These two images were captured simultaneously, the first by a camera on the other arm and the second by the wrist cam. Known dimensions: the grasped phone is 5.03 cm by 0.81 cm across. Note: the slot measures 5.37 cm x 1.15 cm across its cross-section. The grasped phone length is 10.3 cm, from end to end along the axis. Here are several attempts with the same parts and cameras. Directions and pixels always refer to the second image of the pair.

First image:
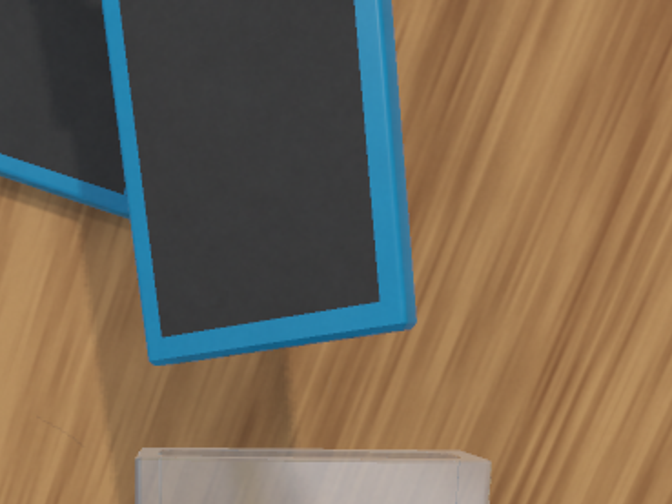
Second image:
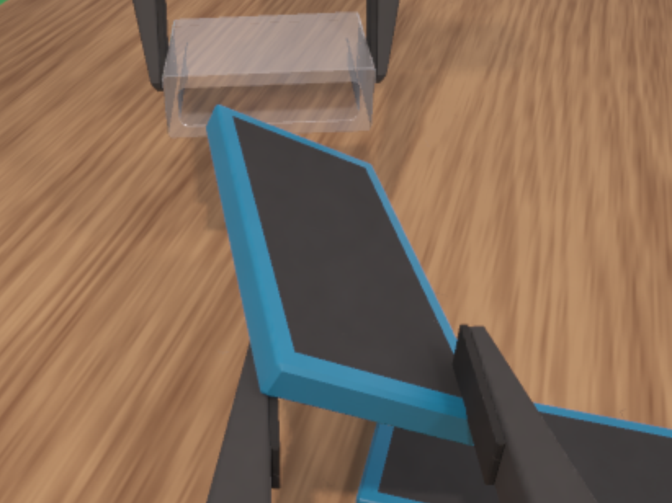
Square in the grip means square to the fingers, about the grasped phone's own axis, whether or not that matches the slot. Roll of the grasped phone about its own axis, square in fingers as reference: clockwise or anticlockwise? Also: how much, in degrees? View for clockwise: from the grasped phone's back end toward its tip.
clockwise, 28 degrees

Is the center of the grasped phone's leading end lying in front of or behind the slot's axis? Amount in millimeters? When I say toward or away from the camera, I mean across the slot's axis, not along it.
behind, 5 mm

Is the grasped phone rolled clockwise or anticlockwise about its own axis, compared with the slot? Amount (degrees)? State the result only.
clockwise, 28 degrees

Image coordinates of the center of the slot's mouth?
(268, 104)

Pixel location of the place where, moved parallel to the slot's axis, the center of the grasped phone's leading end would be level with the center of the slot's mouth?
(288, 117)

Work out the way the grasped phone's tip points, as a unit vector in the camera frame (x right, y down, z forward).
[-0.12, -0.69, 0.71]

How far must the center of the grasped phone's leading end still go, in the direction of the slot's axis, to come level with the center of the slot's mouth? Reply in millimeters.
19 mm

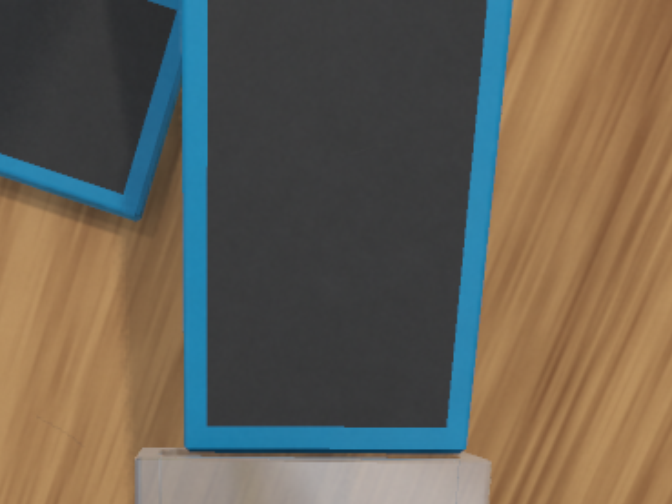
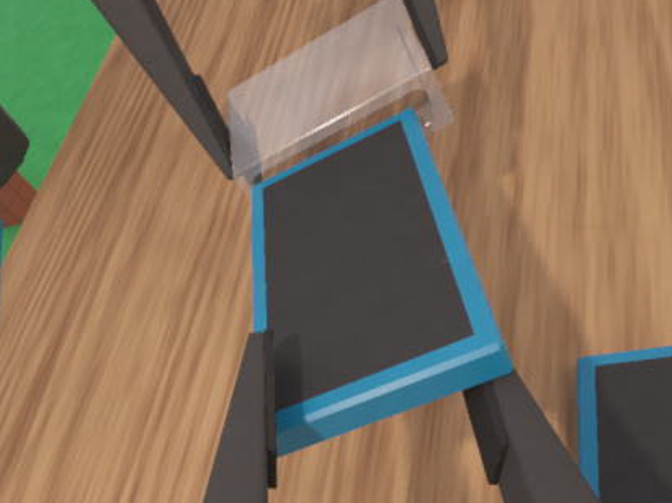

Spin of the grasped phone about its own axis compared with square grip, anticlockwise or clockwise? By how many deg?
anticlockwise, 27 degrees

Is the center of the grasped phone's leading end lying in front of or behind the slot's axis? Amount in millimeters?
behind, 2 mm

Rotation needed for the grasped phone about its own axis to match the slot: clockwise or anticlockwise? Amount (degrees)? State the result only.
anticlockwise, 2 degrees

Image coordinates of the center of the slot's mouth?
(341, 149)

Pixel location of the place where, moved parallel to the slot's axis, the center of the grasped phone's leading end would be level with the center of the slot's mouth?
(333, 157)

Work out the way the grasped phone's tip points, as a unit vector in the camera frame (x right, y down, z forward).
[0.01, -0.66, 0.75]

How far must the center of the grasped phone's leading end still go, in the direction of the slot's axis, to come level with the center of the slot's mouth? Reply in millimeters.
1 mm

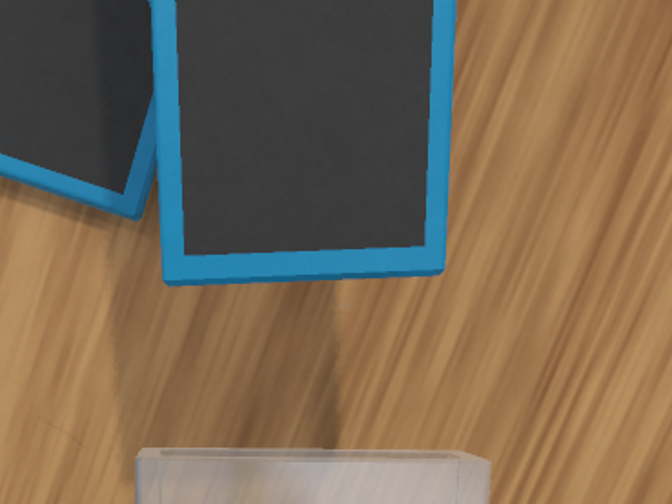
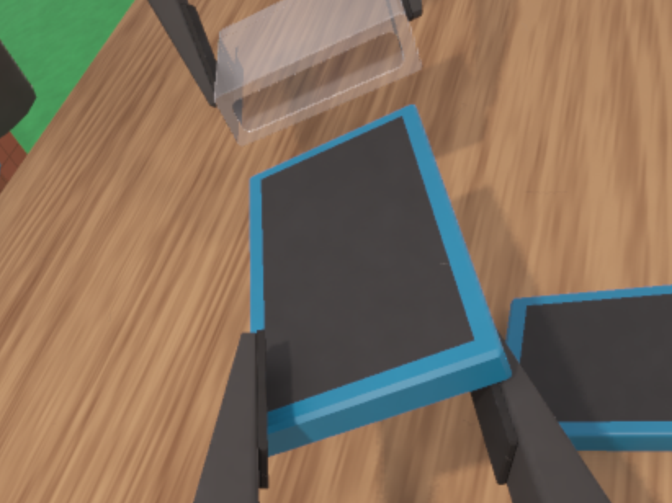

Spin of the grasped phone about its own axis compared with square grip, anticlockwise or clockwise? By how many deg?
anticlockwise, 25 degrees

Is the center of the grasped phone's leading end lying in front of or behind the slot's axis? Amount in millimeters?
behind, 5 mm

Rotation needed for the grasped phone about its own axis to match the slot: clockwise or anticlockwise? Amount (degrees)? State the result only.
clockwise, 1 degree

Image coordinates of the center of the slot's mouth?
(316, 84)

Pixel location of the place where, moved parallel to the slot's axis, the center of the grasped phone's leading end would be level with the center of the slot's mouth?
(327, 97)

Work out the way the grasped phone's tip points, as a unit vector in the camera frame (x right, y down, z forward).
[0.01, -0.68, 0.73]

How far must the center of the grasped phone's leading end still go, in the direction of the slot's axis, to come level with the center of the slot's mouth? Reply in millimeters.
31 mm
